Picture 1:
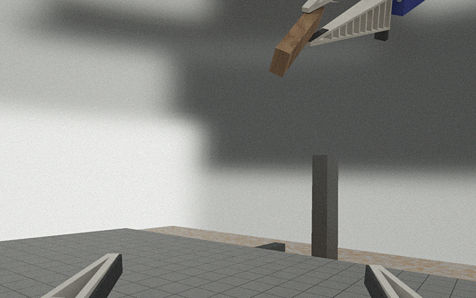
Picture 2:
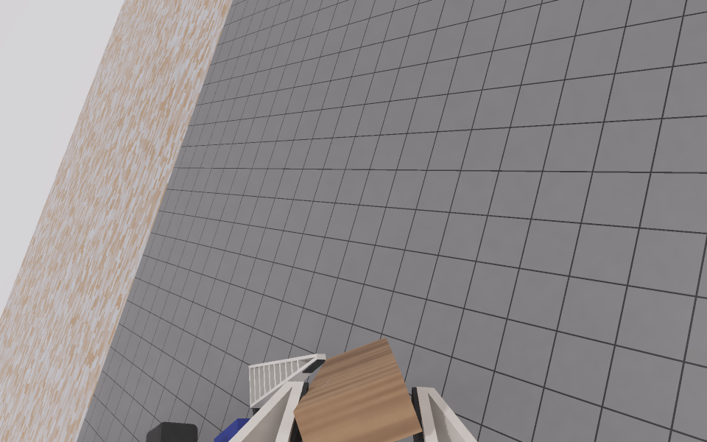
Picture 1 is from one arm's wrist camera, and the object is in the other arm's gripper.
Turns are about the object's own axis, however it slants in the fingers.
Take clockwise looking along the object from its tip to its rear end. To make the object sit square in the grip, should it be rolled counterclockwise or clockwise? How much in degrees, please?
22° counterclockwise

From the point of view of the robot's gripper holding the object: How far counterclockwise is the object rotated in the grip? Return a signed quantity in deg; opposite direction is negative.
22

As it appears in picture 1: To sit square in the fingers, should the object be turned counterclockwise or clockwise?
counterclockwise

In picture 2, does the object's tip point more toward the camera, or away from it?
away
